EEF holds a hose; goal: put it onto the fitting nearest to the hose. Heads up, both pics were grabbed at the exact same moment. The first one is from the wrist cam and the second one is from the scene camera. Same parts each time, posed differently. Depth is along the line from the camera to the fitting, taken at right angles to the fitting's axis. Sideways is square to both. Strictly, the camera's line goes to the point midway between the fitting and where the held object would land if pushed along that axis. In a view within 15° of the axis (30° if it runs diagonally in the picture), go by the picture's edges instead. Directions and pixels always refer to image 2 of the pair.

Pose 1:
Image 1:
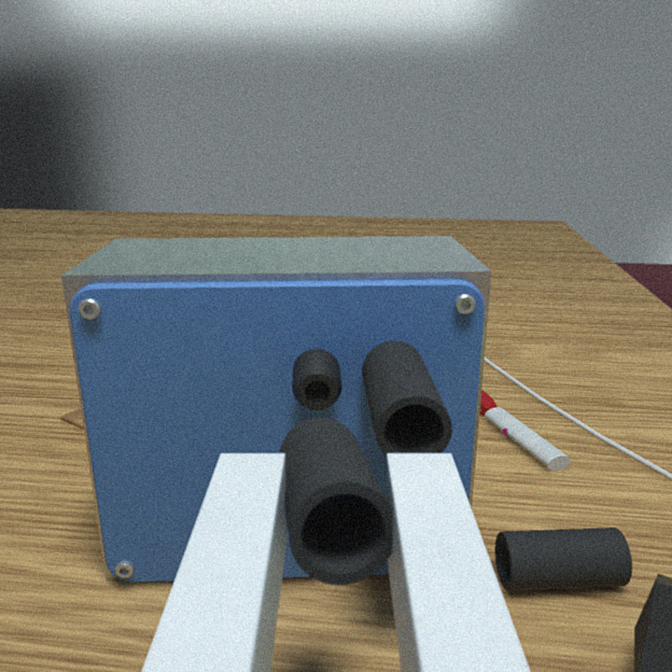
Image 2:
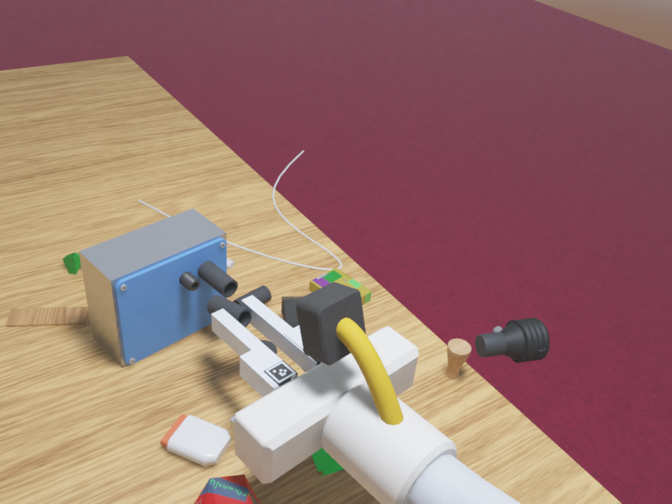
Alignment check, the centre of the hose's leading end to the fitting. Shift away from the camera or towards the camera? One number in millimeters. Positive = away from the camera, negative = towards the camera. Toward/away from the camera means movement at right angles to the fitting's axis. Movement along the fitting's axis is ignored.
-1.4
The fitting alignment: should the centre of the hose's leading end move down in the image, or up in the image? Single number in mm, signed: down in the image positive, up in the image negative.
-1.1
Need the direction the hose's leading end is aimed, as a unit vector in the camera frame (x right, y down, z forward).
[-0.77, -0.28, 0.58]

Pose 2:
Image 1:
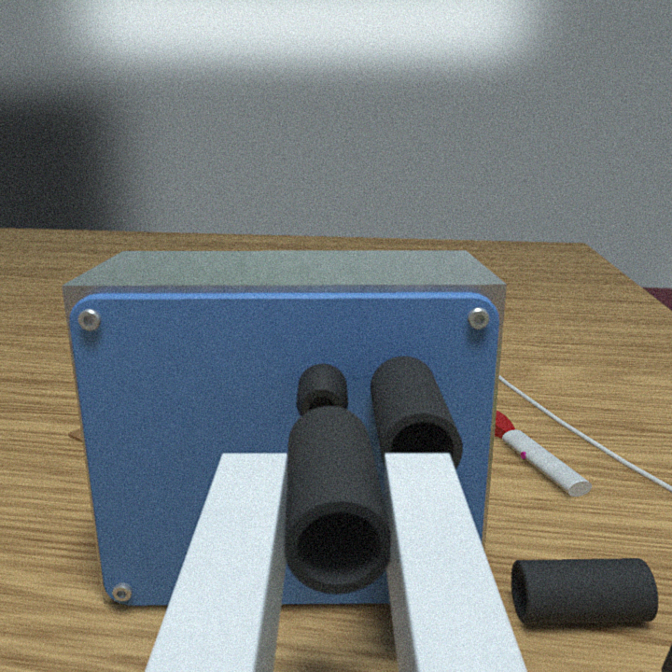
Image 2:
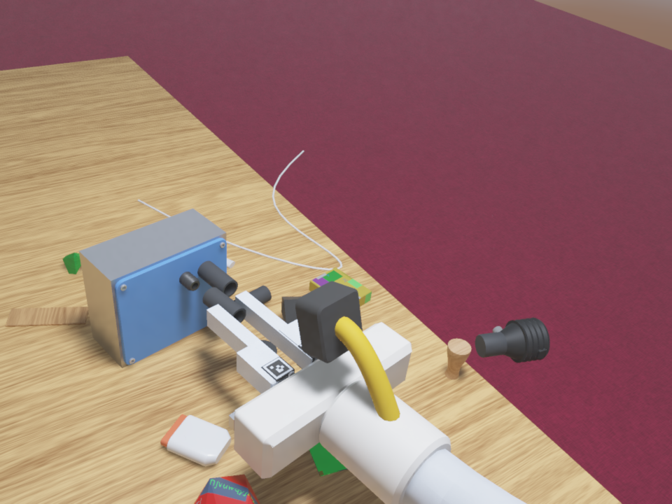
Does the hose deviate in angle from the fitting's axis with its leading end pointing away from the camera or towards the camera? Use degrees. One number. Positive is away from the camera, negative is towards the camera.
-1.6
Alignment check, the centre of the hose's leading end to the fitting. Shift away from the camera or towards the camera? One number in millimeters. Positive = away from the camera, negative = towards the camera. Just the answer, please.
0.0
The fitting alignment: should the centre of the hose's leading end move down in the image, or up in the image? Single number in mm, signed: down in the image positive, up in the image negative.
1.8
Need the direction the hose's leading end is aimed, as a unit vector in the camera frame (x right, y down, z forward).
[-0.73, -0.45, 0.51]
